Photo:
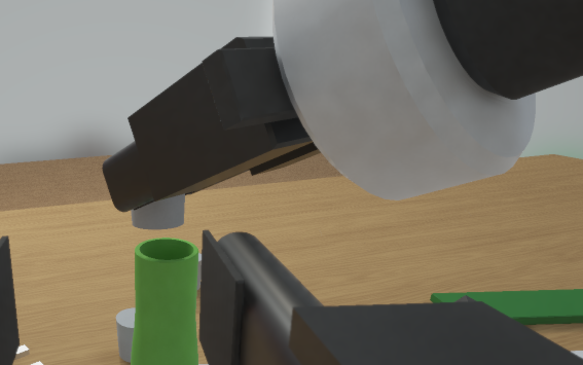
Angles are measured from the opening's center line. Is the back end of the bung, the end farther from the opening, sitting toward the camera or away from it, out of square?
Away from it
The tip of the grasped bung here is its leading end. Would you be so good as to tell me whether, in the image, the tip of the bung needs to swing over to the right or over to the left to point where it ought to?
It needs to swing 2° over to the left.
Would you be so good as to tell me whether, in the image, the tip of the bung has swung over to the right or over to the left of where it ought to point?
It has swung 2° over to the right.
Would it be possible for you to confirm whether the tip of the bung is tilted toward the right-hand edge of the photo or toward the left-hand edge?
It is tilted toward the right-hand edge.
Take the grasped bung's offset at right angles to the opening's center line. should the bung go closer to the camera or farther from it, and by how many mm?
farther from the camera, 3 mm
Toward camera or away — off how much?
3 mm toward the camera.
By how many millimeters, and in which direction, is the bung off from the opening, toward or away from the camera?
3 mm toward the camera
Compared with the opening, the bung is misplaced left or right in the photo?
Left
